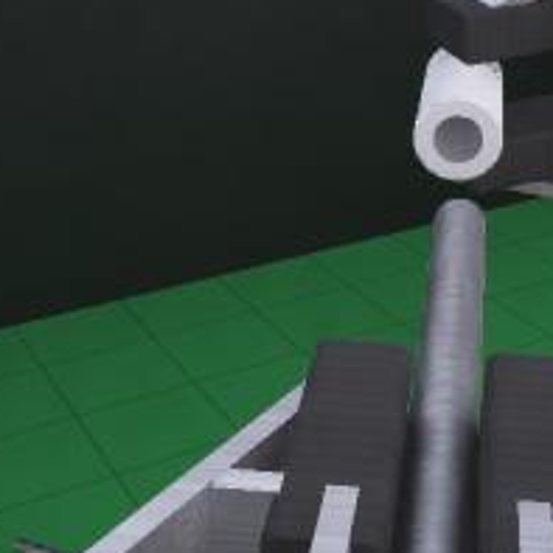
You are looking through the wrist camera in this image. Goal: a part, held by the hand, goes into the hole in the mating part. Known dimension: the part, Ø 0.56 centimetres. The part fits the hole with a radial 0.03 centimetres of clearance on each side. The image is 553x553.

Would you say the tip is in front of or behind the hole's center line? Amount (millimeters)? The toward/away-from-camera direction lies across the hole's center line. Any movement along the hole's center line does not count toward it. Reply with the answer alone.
3.7 mm behind
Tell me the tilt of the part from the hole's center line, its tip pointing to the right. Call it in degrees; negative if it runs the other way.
0.0
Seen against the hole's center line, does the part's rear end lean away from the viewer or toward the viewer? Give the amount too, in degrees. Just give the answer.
0.2 degrees toward
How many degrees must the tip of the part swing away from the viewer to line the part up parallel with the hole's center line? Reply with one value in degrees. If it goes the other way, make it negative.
-0.2
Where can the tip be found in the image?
[459, 222]
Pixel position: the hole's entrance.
[458, 139]
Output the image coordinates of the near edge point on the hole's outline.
[460, 115]
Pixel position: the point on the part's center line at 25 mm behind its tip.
[451, 326]
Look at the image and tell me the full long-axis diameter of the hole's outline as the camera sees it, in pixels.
50
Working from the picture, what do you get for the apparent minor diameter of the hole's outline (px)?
47
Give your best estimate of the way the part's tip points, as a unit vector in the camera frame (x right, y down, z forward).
[0.03, -0.26, 0.96]
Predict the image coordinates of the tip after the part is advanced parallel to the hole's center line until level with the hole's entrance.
[463, 169]
